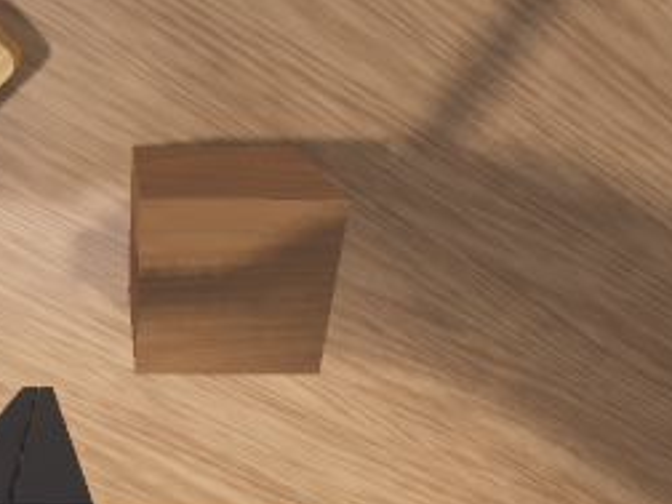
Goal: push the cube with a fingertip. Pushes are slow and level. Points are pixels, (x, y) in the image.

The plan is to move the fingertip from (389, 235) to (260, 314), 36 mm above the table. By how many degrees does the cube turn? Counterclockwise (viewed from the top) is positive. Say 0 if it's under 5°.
-26
